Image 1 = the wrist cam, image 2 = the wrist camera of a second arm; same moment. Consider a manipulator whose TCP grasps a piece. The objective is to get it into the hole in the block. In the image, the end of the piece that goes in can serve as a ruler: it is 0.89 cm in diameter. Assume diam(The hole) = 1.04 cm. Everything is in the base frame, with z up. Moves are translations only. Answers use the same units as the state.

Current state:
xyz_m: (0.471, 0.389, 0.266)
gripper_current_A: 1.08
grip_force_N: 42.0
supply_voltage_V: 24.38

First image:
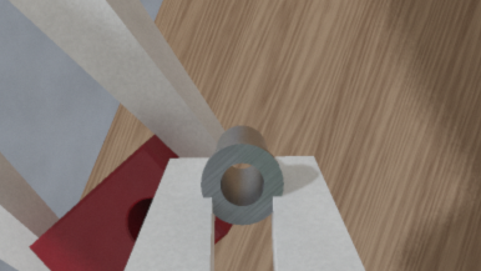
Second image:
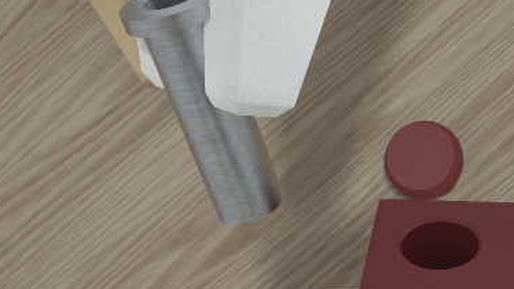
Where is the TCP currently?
(0.471, 0.389, 0.266)
